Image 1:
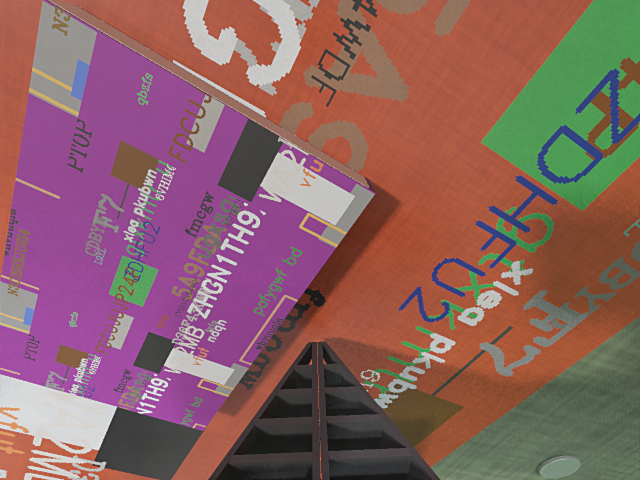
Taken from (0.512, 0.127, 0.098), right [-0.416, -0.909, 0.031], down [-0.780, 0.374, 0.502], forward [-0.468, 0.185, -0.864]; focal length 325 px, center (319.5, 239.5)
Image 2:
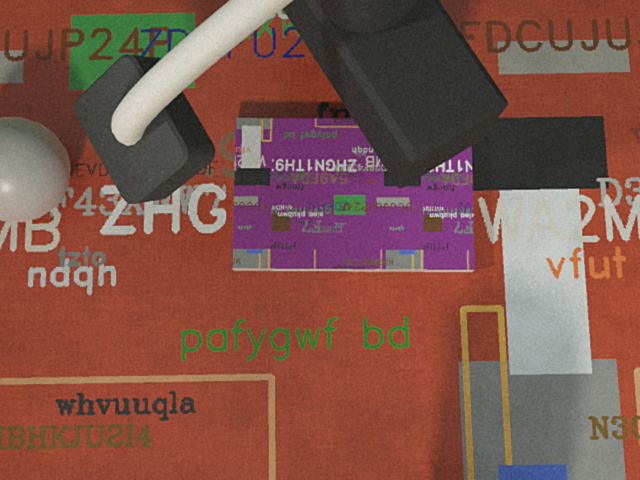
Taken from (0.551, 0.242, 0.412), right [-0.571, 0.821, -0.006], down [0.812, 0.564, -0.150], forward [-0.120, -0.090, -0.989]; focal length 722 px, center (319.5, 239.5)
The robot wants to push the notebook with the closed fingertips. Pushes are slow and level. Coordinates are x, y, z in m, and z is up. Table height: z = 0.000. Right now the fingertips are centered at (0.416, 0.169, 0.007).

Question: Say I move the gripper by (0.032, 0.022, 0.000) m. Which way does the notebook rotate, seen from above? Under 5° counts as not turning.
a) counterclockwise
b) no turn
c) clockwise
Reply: b
